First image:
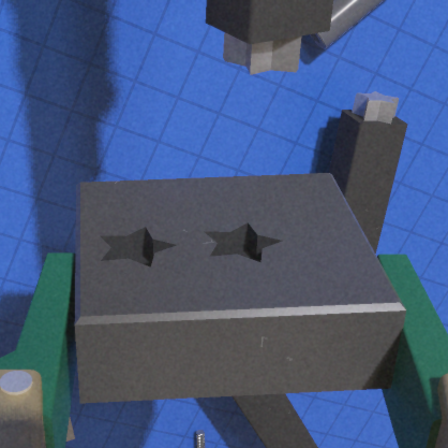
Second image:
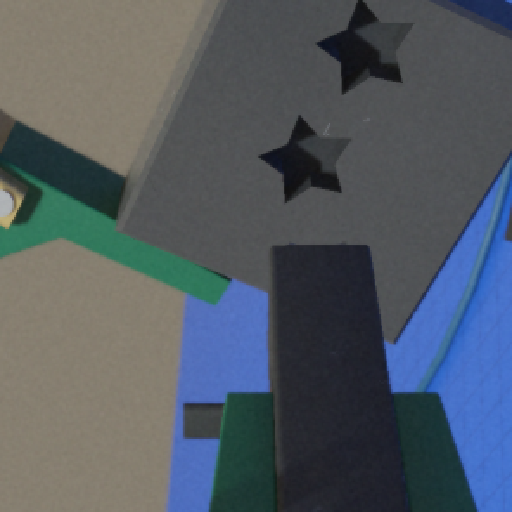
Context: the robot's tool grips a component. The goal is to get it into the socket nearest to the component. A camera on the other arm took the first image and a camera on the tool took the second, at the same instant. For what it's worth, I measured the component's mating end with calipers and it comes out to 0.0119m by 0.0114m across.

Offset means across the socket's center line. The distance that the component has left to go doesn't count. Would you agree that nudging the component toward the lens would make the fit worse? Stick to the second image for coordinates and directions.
No
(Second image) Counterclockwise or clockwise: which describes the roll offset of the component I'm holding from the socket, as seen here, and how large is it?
Counterclockwise, 25°.
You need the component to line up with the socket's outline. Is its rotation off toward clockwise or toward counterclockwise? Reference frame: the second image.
It's off toward counterclockwise.
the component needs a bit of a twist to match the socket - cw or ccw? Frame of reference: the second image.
cw
